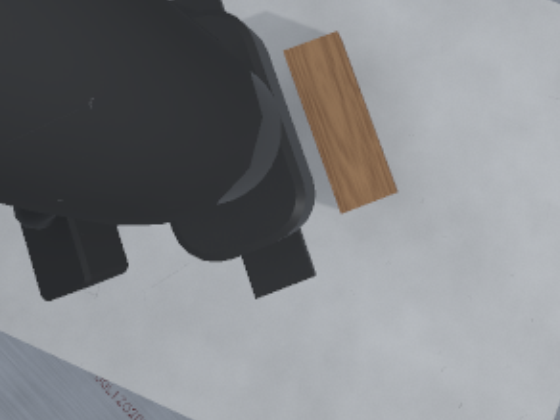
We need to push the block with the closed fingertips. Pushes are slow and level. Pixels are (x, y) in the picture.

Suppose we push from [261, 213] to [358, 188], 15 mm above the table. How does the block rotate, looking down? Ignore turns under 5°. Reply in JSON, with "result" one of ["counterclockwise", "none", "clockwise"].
{"result": "counterclockwise"}

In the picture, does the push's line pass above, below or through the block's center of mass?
Below it

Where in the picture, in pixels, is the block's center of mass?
[341, 122]

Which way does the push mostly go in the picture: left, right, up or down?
right
